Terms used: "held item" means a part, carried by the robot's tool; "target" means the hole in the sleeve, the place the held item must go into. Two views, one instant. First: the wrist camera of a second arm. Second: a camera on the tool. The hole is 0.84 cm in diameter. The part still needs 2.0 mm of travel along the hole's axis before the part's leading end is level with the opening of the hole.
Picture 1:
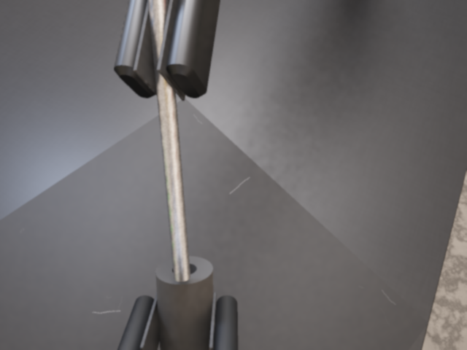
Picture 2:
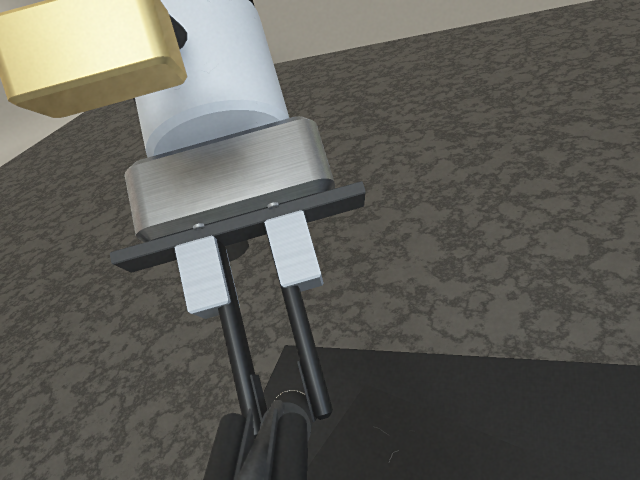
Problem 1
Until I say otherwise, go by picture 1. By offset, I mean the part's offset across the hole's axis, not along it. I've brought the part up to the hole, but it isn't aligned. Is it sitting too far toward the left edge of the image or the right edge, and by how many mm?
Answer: The left edge, 0.8 mm
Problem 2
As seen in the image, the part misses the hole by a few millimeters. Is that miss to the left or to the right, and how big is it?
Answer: To the left, 0.8 mm
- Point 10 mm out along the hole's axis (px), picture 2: (282, 434)
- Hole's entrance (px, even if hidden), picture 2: (285, 428)
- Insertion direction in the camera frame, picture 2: [0.02, 0.16, 0.99]
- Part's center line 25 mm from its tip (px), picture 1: (175, 201)
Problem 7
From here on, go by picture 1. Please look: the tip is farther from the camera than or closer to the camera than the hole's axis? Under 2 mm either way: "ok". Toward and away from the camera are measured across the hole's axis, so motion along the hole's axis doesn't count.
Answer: Closer
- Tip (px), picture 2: (277, 406)
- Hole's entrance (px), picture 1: (184, 269)
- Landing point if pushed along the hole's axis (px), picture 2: (278, 406)
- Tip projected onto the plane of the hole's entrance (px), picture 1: (182, 282)
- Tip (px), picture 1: (182, 277)
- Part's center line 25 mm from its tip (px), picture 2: (272, 419)
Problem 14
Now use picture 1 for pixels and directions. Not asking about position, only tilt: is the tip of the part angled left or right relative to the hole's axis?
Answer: Right
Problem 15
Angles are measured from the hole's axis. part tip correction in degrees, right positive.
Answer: -2
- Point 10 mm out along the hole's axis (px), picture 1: (183, 242)
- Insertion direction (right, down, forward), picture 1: [0.00, 0.97, 0.25]
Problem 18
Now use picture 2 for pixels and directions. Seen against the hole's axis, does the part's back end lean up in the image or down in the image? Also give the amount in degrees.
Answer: 0°
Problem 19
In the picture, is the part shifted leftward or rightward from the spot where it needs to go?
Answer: It's shifted leftward.
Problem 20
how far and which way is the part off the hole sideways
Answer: 2.8 mm left
